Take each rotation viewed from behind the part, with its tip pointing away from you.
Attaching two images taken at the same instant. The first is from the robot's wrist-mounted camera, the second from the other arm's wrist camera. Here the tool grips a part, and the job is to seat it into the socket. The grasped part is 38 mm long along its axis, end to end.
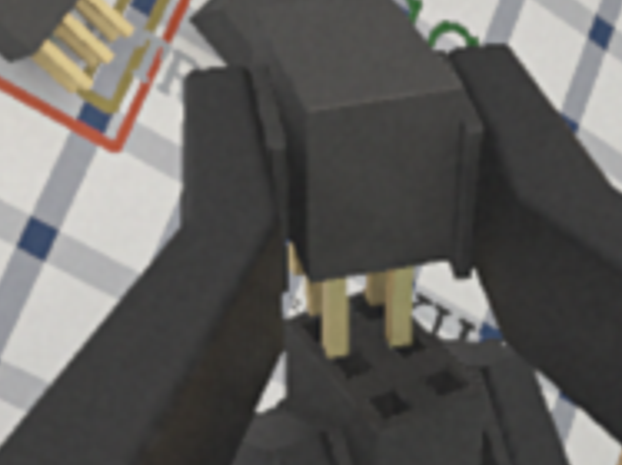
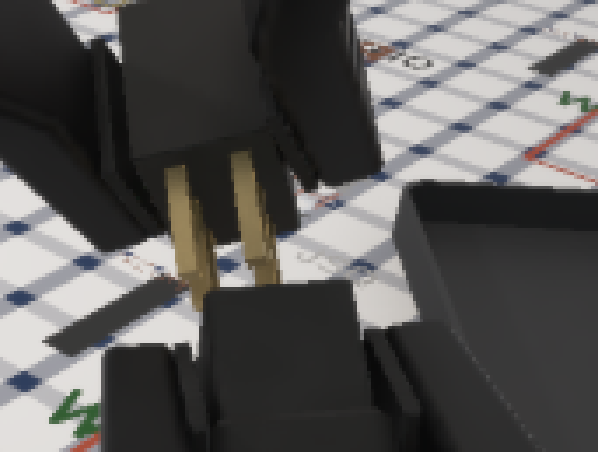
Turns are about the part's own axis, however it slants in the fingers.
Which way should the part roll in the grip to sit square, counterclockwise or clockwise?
Clockwise
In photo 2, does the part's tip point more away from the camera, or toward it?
Toward
